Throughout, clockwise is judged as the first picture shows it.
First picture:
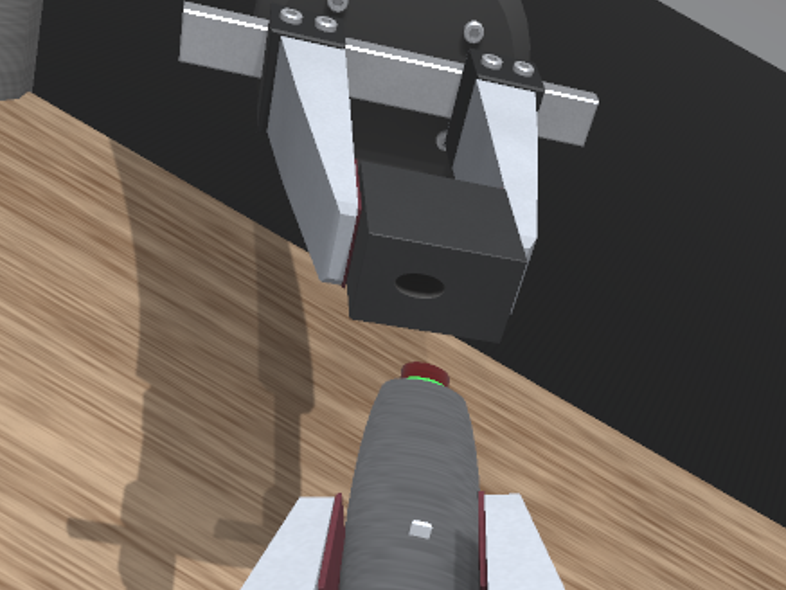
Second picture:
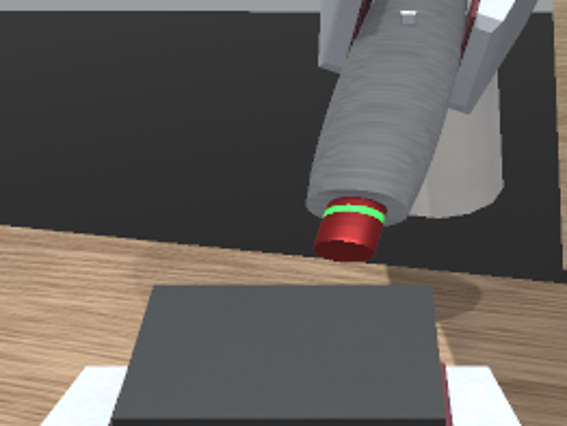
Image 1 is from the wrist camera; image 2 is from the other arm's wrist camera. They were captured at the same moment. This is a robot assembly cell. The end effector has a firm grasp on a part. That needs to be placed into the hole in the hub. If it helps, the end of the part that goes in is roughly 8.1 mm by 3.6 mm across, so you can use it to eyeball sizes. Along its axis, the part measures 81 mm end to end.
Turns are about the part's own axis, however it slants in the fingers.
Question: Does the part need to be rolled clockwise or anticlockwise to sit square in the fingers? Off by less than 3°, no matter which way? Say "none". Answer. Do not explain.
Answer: Anticlockwise
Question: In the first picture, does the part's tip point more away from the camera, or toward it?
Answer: Away
